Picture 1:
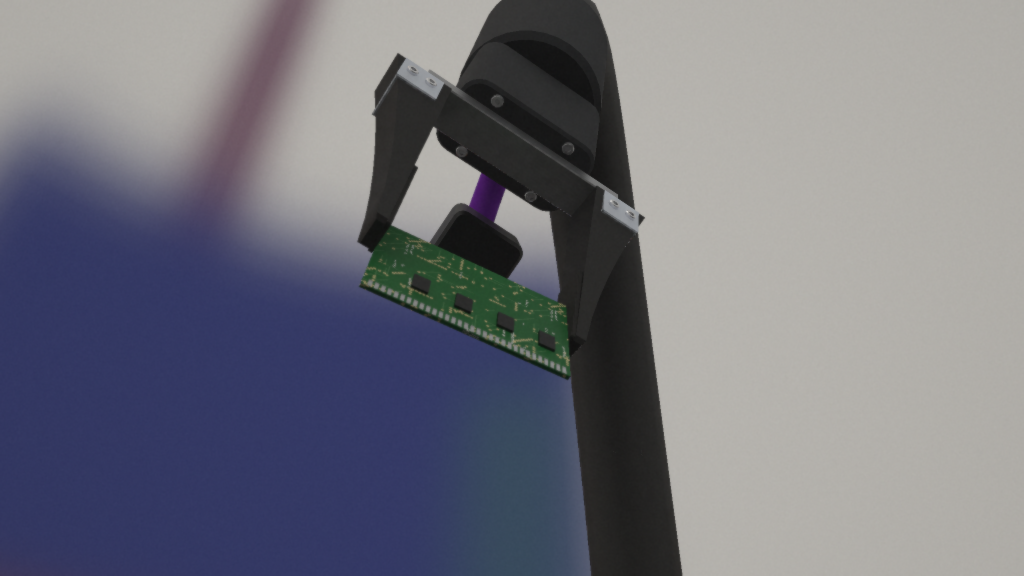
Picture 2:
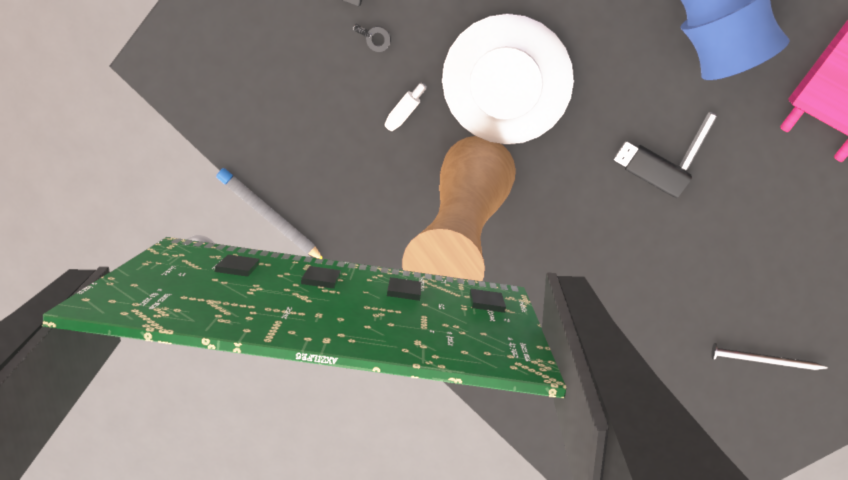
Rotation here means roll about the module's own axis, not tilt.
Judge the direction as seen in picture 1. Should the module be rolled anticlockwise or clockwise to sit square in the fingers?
Clockwise

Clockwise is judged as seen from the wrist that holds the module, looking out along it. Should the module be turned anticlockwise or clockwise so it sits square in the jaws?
Anticlockwise

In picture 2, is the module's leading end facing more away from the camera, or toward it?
Away
